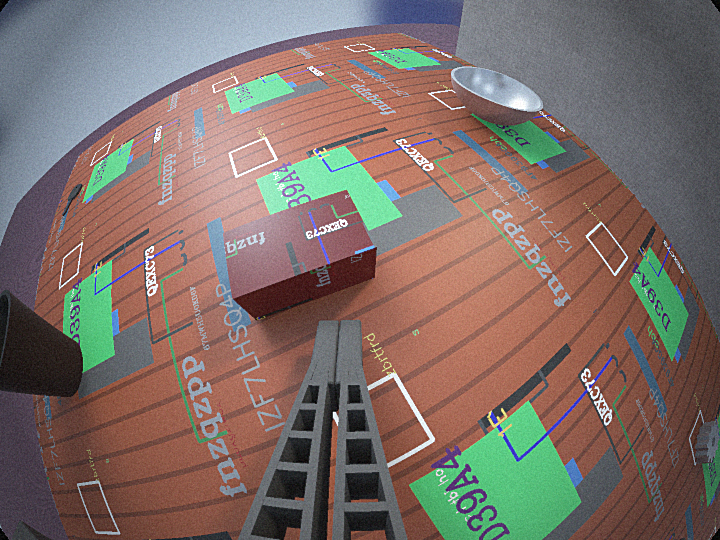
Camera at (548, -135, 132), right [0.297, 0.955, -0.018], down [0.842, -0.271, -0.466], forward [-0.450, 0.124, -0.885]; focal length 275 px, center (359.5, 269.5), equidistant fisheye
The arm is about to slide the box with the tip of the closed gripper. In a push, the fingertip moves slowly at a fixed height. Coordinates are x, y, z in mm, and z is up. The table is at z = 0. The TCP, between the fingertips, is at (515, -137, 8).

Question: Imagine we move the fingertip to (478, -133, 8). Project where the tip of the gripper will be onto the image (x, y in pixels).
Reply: (329, 267)

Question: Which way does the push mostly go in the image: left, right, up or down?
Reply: up

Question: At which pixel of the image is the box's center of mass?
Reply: (299, 255)

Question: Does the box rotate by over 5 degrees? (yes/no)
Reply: yes

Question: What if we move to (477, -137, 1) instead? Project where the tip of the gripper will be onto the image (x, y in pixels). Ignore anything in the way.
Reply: (322, 272)

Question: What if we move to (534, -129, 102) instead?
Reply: (377, 275)
